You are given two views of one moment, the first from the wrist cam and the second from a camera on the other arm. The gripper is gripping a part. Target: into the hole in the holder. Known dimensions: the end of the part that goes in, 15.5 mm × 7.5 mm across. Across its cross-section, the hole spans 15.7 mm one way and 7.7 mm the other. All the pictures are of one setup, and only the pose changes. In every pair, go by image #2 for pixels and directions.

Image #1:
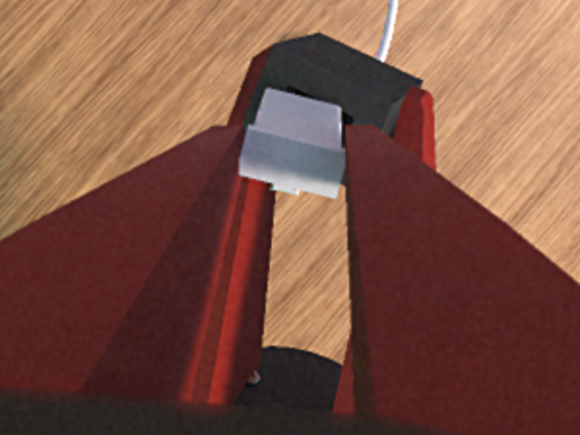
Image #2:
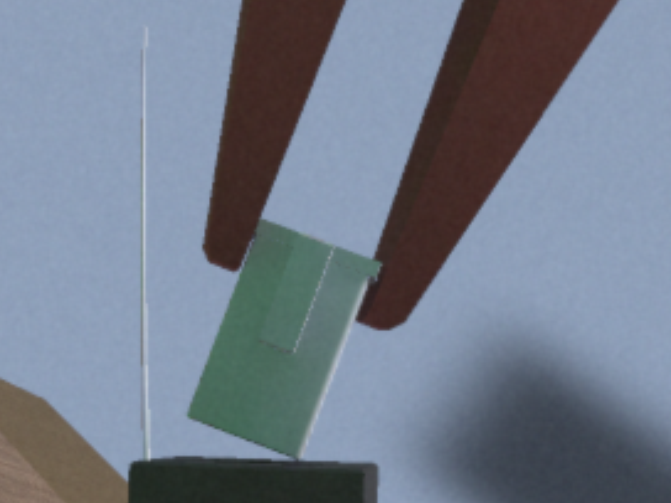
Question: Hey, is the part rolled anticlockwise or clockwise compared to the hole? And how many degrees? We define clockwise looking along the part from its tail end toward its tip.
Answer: 7° anticlockwise
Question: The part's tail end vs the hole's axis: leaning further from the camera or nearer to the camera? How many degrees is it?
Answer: 3° nearer
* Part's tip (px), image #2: (245, 437)
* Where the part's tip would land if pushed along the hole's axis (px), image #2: (244, 461)
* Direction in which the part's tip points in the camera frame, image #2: [-0.36, 0.93, 0.00]

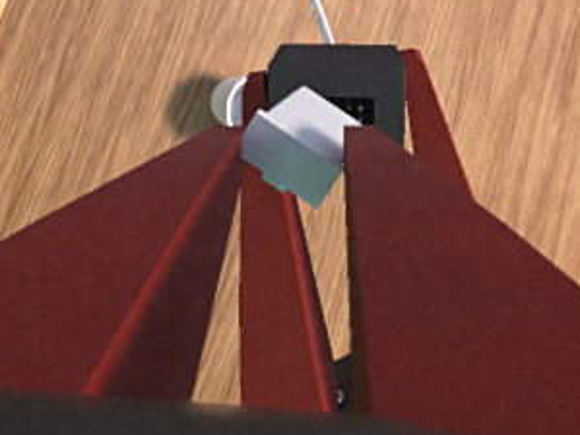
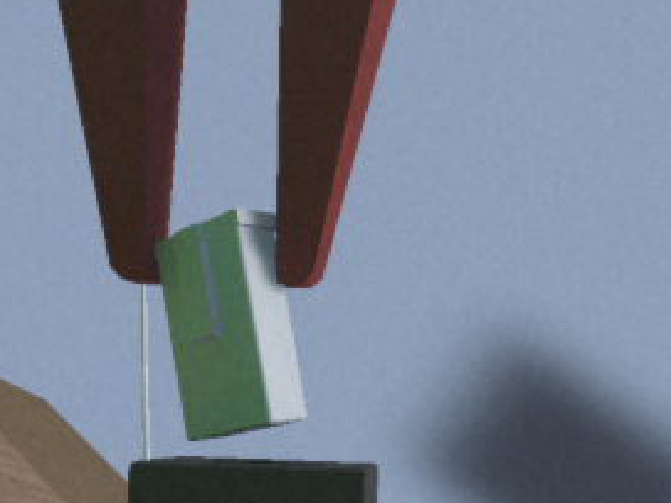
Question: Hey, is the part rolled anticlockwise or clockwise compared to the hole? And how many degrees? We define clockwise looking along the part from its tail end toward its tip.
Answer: 31° clockwise
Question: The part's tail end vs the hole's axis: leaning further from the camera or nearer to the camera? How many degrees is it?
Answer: 3° further
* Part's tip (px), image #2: (246, 431)
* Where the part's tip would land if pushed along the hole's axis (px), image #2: (245, 461)
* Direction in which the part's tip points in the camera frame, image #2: [0.17, 0.98, -0.08]
